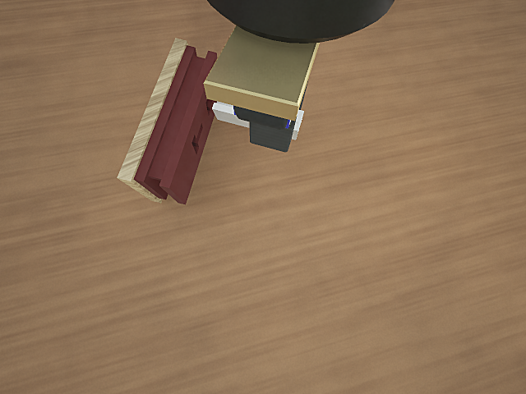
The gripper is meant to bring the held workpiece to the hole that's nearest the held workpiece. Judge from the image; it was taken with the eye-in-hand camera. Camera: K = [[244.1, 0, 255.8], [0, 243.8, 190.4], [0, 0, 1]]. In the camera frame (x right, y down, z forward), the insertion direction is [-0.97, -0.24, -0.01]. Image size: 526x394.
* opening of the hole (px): (210, 100)
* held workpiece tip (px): (218, 103)
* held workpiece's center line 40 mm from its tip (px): (289, 121)
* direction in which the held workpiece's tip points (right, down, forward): [-0.95, -0.28, 0.11]
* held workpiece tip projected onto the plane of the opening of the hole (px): (208, 101)
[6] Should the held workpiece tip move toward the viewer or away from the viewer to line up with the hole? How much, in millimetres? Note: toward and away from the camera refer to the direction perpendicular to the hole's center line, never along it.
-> Unclear from this view: probably between 3.0 mm away and 13.0 mm away. A closer look or another angle would help.
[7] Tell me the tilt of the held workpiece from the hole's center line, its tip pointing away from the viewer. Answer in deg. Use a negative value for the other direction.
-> 7
